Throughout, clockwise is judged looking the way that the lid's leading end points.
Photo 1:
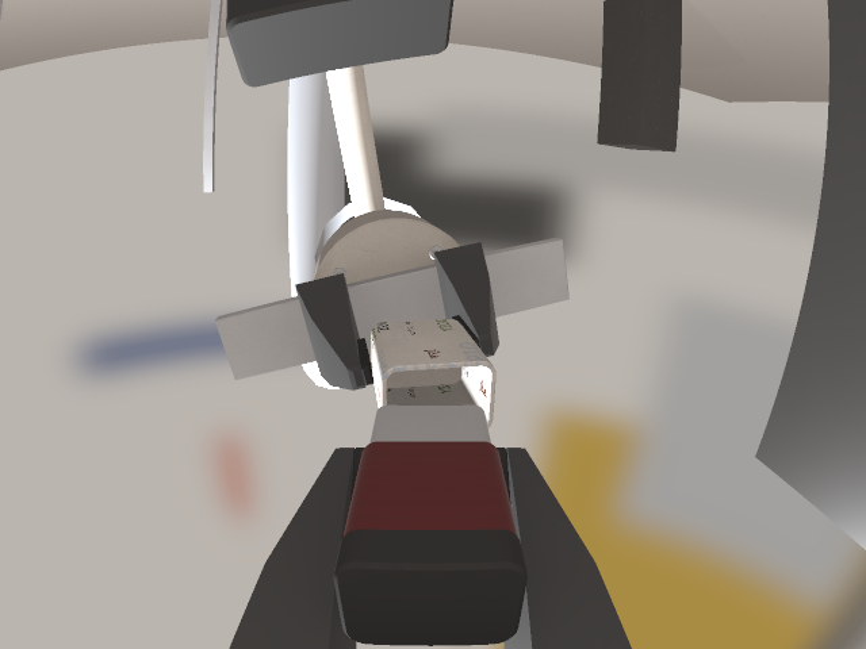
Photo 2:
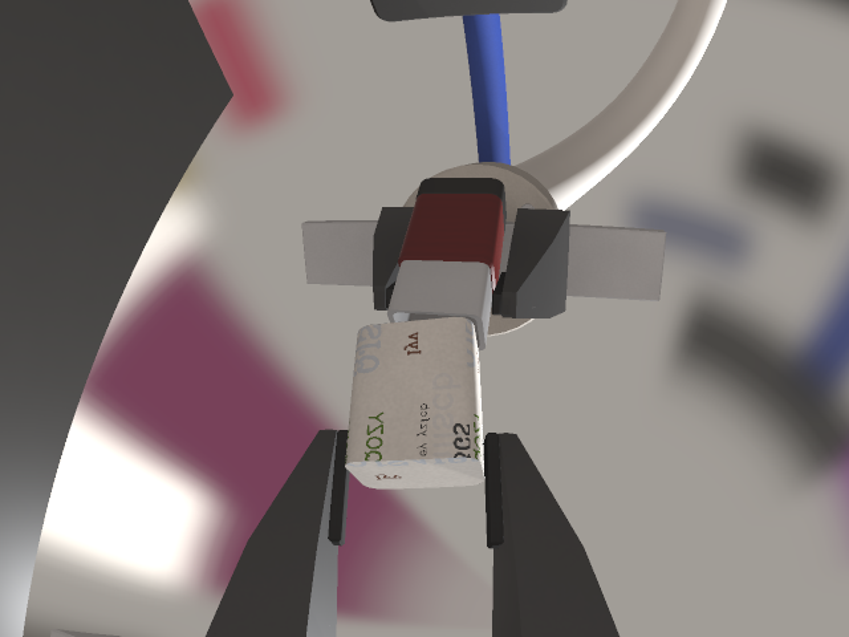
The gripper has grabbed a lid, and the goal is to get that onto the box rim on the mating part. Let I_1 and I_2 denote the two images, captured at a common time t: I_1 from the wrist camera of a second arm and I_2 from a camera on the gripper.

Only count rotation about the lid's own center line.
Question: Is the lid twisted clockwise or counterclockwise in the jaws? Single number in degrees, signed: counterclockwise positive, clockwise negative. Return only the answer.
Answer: 11

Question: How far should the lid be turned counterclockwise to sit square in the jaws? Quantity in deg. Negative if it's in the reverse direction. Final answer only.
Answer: -11
